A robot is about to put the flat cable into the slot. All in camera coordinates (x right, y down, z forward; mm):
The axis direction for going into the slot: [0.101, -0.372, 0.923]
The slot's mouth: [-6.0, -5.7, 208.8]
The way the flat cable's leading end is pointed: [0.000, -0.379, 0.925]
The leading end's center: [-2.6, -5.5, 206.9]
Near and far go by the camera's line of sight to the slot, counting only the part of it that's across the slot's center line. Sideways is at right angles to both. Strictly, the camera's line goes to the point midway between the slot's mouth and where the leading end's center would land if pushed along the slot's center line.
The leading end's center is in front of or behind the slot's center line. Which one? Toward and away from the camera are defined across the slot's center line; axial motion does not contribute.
in front
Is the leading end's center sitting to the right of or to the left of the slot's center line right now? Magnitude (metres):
0.0033 m right
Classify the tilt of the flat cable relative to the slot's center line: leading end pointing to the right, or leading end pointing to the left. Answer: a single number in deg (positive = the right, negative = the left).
-6
